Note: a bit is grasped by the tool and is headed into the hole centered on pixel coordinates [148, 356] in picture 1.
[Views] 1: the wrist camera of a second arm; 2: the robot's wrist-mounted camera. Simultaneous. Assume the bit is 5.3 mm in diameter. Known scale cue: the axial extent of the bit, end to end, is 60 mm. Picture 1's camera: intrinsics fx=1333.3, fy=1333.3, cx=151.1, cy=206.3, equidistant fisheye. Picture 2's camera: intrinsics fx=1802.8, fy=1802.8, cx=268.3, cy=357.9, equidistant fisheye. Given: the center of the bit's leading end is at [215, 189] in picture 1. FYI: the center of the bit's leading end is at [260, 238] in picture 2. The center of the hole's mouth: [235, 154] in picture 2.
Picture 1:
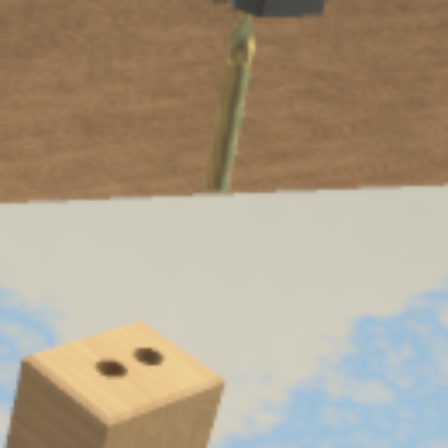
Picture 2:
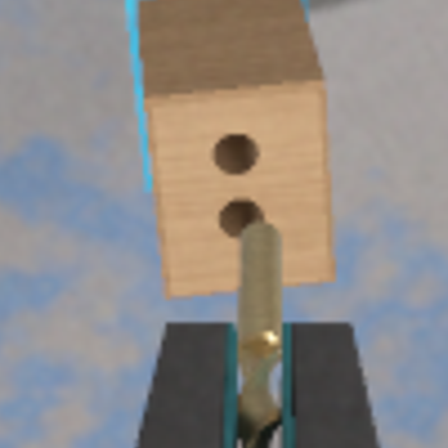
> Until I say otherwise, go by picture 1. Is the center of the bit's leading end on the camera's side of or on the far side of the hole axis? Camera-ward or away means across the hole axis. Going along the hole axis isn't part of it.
far side

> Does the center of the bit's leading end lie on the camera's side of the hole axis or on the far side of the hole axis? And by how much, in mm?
far side, 5.2 mm

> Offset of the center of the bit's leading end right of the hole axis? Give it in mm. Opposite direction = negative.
4.9

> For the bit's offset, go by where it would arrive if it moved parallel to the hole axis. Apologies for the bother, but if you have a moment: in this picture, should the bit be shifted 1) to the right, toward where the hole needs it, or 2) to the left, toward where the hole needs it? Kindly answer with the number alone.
2

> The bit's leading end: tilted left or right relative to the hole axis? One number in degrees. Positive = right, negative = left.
4

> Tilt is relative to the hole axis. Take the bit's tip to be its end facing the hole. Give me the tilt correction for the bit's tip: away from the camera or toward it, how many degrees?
Away from the camera, 4°
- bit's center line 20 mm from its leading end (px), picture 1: [232, 93]
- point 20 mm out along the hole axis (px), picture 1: [168, 273]
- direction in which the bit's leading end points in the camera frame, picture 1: [-0.15, 0.93, 0.35]
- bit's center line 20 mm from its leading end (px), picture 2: [260, 321]
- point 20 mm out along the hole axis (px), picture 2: [247, 219]
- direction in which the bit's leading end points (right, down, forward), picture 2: [0.00, -0.54, 0.84]
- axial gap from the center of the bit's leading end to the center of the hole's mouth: 38.2 mm
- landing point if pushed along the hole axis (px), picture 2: [236, 109]
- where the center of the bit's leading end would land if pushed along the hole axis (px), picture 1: [174, 350]
